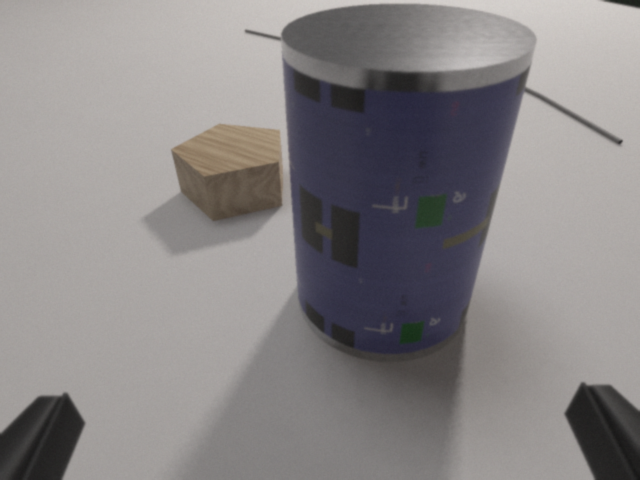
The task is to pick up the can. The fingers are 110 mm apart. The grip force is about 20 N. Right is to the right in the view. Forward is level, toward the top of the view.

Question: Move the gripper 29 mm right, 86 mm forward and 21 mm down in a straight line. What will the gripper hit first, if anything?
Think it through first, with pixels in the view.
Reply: Path of the gripper's tip: (324, 402) to (397, 238)
Height above the table: 55 mm to 33 mm
Nothing is in the way.
Answer: Nothing
